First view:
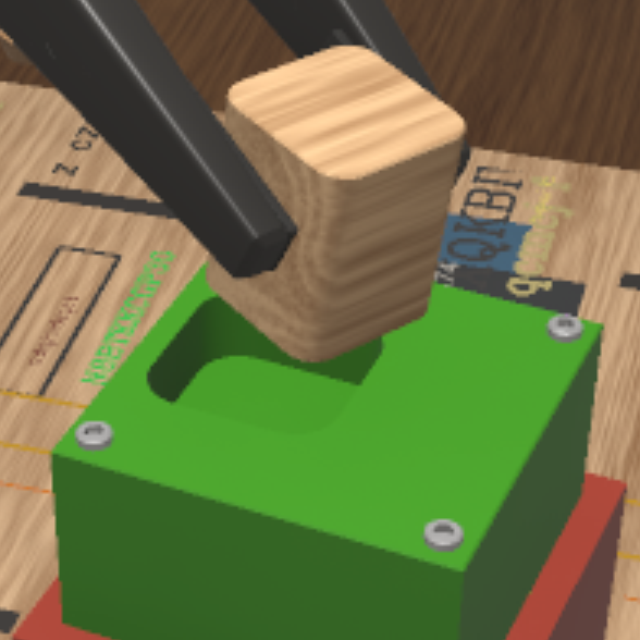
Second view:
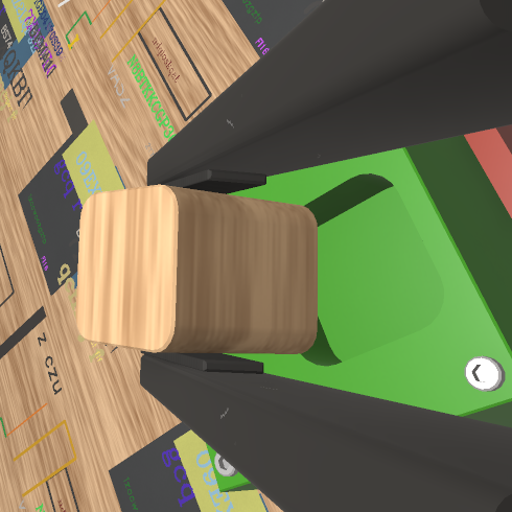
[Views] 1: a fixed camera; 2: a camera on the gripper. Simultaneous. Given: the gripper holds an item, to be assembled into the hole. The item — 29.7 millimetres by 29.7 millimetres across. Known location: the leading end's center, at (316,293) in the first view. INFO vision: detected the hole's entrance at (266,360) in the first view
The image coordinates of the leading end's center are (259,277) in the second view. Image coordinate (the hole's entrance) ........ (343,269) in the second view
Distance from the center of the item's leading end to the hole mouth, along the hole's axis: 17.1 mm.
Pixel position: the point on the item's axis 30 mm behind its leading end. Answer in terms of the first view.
(341,142)
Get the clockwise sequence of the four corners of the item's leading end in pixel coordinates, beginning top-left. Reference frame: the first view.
(195,275), (325,222), (436,310), (306,369)
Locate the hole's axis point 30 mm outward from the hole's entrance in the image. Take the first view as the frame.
(267,213)
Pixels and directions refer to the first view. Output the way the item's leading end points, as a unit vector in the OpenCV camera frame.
[-0.09, 0.71, 0.70]
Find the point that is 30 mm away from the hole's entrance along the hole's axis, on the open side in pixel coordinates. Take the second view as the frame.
(256,252)
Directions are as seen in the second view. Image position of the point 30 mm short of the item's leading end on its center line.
(148,268)
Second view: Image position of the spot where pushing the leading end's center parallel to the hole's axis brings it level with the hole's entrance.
(307,285)
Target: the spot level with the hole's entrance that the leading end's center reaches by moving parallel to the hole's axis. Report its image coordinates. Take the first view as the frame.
(314,375)
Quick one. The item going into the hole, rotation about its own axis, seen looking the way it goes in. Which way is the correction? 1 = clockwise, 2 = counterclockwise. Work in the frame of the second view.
2
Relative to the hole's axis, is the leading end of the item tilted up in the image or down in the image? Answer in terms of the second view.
Up
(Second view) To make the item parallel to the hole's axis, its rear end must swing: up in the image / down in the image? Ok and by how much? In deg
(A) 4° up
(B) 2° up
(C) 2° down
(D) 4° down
A
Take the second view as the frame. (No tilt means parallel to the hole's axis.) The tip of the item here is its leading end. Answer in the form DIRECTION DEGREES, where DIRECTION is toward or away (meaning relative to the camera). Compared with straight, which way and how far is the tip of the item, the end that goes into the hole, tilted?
toward 6
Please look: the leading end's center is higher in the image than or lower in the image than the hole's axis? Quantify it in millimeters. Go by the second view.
Lower, 4.8 mm
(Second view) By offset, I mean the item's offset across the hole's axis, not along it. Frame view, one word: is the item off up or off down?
down
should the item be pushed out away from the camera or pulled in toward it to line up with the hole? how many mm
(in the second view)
pulled in toward the camera, 7.9 mm
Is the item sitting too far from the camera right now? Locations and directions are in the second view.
Yes
